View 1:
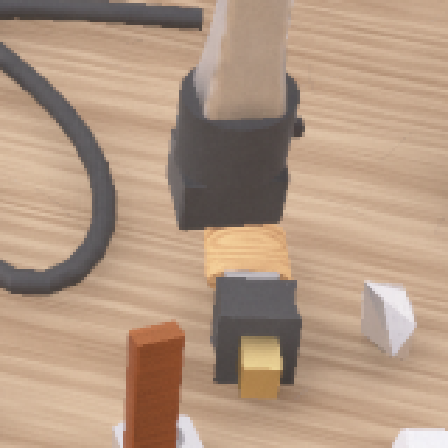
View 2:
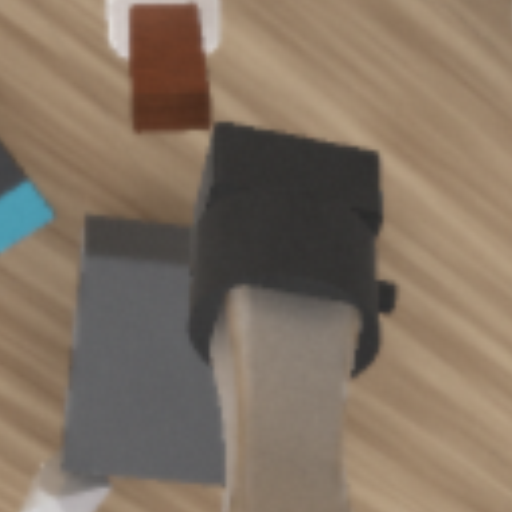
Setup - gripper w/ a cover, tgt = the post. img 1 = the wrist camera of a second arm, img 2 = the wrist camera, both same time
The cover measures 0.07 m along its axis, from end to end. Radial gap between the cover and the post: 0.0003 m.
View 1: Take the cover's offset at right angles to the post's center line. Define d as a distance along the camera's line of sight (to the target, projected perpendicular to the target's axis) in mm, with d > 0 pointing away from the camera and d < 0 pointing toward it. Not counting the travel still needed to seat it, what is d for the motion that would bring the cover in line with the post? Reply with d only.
-5.8
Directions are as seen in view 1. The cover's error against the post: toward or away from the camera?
Away
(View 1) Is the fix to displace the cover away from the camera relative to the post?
No
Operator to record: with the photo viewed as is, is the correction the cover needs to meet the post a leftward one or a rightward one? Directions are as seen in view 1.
Leftward
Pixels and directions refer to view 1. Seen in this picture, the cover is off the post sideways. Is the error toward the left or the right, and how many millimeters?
Toward the right, 9.6 mm
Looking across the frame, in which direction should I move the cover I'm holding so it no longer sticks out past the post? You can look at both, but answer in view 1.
To the left.
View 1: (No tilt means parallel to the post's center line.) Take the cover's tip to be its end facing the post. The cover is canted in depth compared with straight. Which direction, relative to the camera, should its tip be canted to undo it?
Toward the camera
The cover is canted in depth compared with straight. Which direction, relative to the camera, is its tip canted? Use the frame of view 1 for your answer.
Away from the camera
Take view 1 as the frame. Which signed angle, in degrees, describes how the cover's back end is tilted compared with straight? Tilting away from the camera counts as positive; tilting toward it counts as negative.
-16°
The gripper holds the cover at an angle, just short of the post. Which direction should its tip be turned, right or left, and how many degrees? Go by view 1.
Right, 2 degrees
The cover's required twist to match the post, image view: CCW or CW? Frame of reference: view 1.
CCW
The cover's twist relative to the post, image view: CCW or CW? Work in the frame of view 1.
CW
